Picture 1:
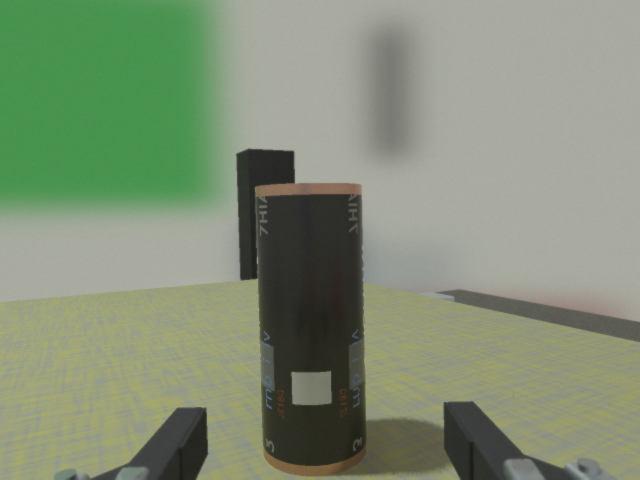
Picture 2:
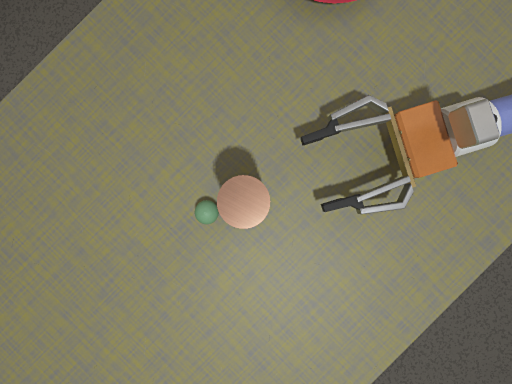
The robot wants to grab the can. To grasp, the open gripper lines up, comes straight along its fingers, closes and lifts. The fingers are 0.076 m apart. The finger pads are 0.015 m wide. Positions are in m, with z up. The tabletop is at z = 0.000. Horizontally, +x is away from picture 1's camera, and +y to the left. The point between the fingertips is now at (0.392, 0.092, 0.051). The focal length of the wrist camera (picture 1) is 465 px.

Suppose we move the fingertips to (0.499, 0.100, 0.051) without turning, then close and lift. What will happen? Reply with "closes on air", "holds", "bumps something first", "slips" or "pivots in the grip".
holds
